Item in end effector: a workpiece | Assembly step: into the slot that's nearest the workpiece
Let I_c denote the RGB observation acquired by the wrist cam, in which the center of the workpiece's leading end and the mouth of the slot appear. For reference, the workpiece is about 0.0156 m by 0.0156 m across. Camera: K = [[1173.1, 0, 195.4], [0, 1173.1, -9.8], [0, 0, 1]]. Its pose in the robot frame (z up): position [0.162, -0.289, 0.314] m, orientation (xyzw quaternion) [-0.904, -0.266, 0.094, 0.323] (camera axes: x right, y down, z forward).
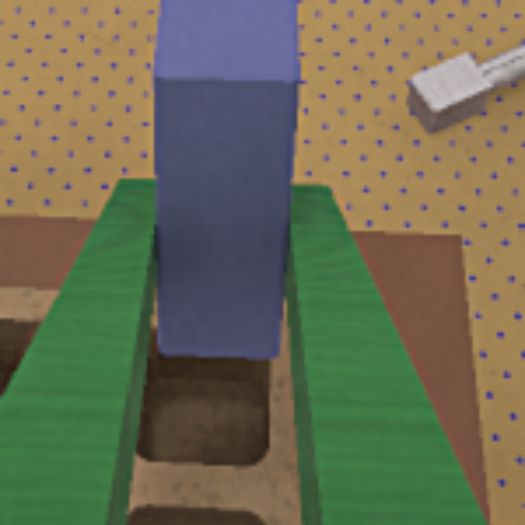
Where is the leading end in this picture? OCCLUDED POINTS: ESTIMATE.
(220, 310)
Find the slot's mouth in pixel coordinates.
(201, 393)
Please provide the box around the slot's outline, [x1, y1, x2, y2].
[127, 325, 270, 468]
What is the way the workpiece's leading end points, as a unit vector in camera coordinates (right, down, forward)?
[-0.01, 0.81, 0.58]
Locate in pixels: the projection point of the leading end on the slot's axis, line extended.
(202, 318)
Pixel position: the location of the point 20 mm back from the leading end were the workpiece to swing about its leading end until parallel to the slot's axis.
(223, 239)
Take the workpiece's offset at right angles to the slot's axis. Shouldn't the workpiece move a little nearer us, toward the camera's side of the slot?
Yes
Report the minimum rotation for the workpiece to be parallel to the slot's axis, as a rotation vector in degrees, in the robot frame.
[13, 8, 0]
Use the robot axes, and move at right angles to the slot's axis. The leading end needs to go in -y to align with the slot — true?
yes
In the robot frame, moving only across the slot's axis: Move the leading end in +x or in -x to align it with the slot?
-x
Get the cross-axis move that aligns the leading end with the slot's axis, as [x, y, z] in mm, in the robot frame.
[-1.4, -2.2, 0.0]
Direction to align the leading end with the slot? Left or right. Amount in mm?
2.3 mm left
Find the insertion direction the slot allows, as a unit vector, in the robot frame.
[0.00, 0.00, -1.00]
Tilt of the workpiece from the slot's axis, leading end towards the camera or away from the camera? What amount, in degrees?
15° towards
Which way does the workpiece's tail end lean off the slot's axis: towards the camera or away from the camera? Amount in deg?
15° away
